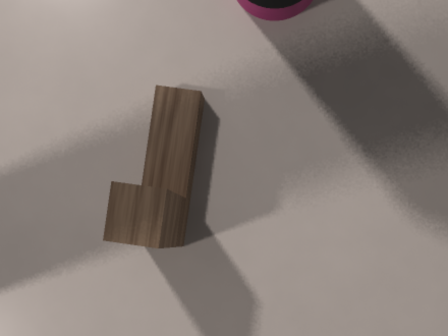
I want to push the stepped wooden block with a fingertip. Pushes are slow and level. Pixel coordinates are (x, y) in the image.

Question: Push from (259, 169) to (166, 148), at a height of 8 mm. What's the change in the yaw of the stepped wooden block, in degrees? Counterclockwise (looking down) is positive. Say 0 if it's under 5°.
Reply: 33
